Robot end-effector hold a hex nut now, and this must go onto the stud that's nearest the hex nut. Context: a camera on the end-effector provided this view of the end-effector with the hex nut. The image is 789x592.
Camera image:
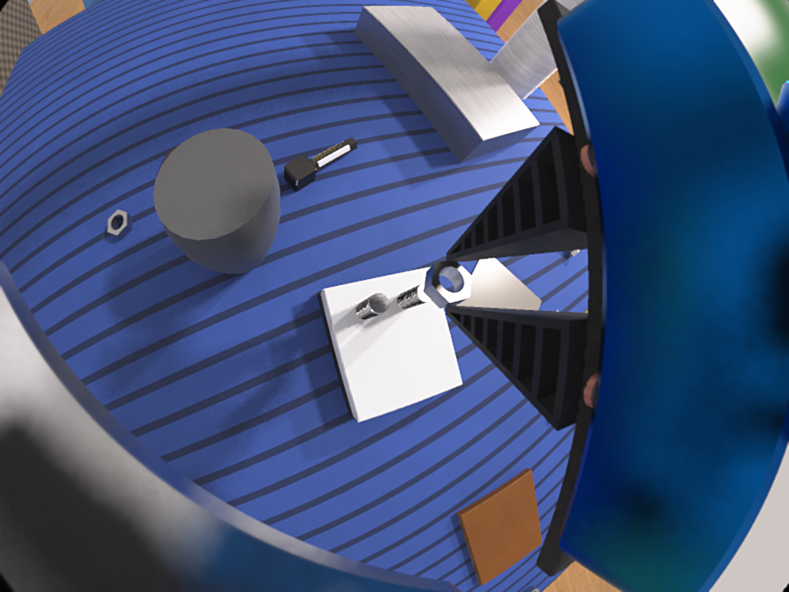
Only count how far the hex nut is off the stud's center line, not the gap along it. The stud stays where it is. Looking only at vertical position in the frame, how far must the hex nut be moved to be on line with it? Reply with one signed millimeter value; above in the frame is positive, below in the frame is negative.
+1 mm

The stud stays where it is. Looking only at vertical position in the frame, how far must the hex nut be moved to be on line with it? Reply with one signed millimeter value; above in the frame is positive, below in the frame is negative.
+1 mm

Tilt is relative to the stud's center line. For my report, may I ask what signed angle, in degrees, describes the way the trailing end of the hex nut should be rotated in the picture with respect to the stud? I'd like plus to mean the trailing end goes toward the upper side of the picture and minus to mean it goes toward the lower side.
-10°

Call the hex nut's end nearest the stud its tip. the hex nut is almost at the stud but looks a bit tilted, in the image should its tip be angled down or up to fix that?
its tip should be angled up.

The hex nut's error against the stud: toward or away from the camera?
Toward

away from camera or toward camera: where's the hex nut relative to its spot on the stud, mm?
toward camera, 5 mm
